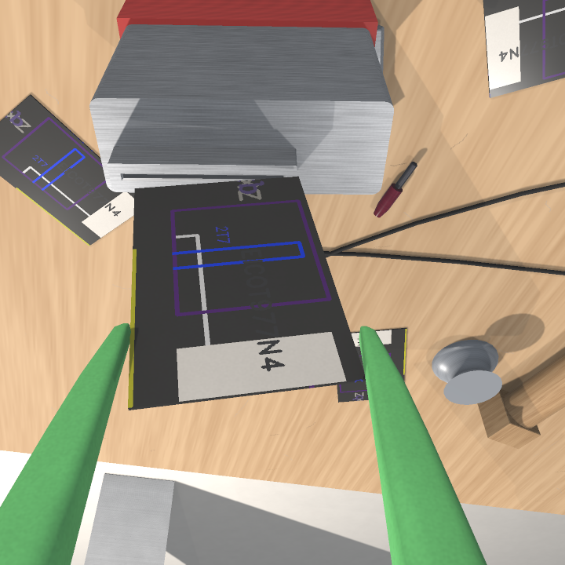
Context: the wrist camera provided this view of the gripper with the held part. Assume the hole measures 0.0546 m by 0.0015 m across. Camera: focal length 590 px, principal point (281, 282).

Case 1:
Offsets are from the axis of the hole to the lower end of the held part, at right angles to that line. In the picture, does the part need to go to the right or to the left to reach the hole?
It needs to go to the left.
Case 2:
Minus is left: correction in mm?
-5 mm
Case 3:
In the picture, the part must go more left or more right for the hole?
More left
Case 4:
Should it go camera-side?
No.
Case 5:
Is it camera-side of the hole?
Yes.
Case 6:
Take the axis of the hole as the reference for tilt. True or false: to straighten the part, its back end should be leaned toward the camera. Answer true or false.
false
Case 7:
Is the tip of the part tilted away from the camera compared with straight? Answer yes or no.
yes
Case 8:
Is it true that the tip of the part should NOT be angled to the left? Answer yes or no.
yes
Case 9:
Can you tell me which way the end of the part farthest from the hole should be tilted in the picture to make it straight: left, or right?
Left
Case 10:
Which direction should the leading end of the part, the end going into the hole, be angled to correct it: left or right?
right
